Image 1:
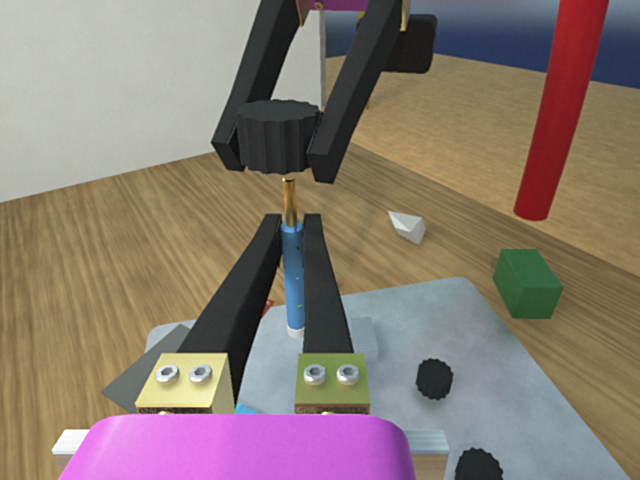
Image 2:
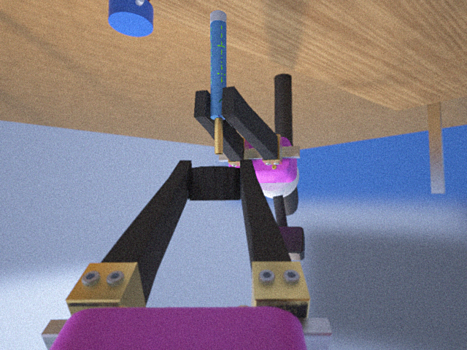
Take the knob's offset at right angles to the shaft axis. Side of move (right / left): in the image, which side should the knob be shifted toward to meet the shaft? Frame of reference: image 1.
Right
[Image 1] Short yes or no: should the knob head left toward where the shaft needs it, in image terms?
No
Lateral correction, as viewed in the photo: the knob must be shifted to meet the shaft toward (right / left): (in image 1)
Right
